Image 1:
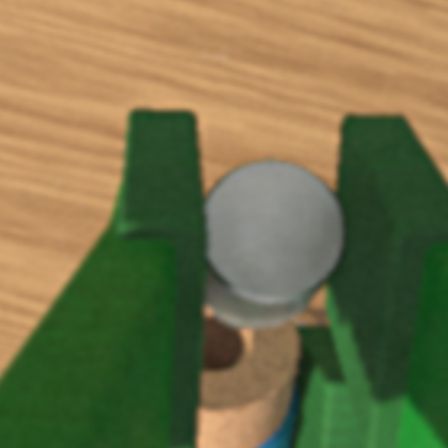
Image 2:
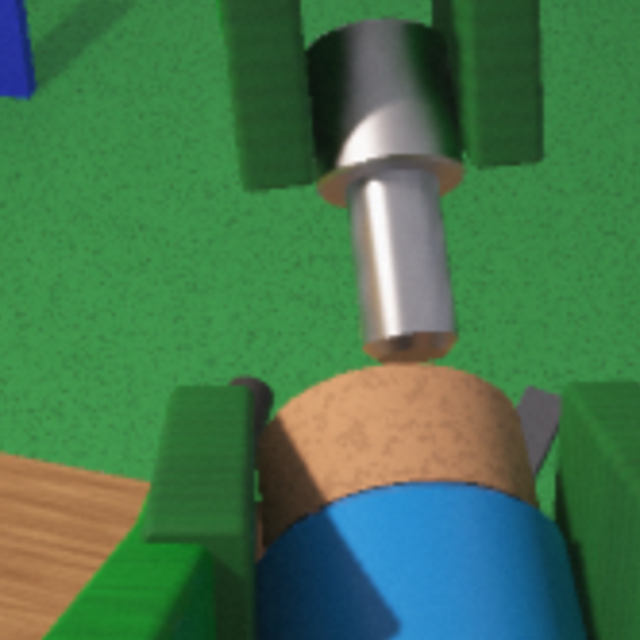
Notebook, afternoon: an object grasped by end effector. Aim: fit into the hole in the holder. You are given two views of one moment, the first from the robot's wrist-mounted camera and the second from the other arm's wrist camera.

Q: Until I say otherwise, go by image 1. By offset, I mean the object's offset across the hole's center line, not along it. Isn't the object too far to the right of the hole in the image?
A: Yes

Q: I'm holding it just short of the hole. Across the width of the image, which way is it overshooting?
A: To the right.

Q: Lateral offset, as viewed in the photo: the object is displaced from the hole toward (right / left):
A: Right

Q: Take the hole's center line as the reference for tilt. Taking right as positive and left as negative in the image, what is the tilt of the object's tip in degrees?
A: -3.4°

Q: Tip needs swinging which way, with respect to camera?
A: Toward the camera.

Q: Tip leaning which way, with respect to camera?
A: Away from the camera.
